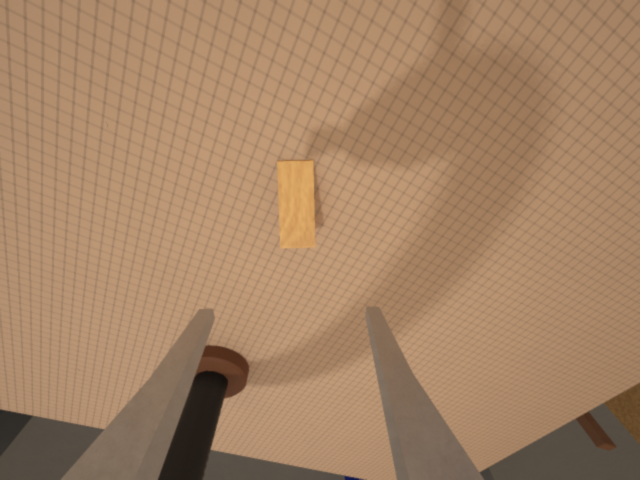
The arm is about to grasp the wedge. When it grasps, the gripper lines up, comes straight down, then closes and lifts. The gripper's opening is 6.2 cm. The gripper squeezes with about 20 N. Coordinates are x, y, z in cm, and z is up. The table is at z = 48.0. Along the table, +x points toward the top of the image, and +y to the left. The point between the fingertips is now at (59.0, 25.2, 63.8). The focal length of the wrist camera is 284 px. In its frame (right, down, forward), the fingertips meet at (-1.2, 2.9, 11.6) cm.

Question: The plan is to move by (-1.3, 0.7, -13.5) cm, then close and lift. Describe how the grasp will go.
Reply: The fingers miss it, and close on air.

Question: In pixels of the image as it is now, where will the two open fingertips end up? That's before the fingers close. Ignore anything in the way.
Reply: (255, 205) and (330, 204)
